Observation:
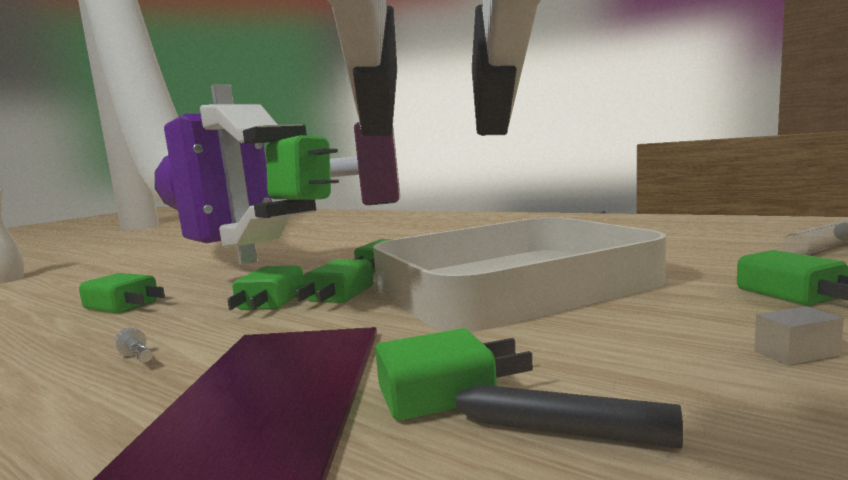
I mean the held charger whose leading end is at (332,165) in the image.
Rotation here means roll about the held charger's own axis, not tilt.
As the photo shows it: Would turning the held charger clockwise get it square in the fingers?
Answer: no
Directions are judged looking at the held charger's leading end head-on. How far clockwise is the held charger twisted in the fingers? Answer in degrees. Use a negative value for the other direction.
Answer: 6
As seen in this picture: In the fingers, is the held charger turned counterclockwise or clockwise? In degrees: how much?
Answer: clockwise, 6°
